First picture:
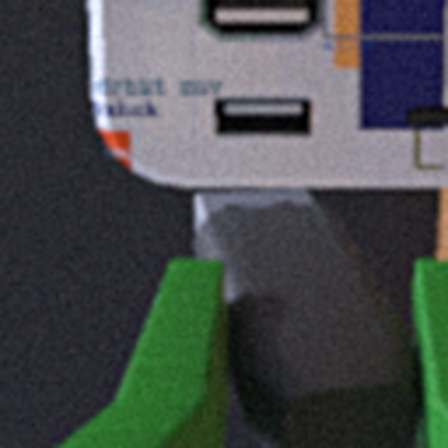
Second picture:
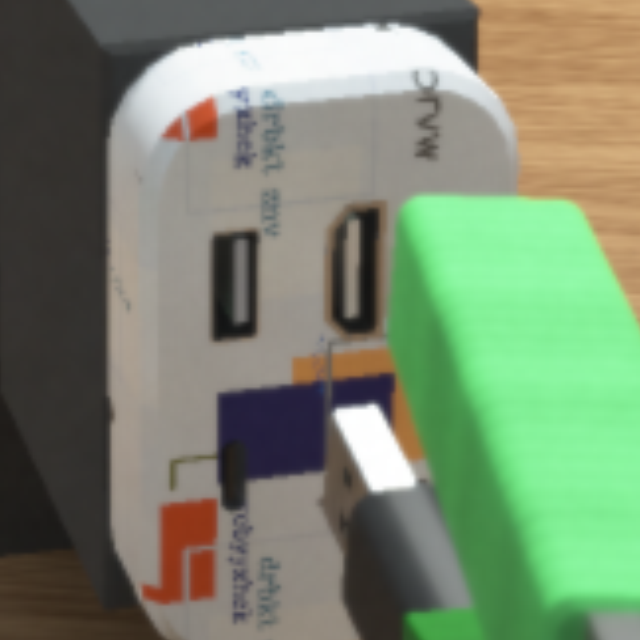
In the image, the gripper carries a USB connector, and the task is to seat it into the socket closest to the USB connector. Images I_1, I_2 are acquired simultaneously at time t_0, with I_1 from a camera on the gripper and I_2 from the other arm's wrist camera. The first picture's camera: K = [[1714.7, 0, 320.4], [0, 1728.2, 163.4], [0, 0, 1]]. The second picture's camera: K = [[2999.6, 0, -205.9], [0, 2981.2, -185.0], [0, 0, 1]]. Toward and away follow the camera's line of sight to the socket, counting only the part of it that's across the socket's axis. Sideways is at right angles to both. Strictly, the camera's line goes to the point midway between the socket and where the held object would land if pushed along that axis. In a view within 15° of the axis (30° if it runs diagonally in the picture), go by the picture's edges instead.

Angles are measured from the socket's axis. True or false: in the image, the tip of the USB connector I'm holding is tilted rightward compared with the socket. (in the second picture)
True
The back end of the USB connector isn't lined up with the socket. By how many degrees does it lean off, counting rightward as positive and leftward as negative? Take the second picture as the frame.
-6°
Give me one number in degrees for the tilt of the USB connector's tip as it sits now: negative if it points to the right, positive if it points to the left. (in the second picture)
-6°
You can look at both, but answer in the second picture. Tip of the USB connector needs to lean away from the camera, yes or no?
Yes
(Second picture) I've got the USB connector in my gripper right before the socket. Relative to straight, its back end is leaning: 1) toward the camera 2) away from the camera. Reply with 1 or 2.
2
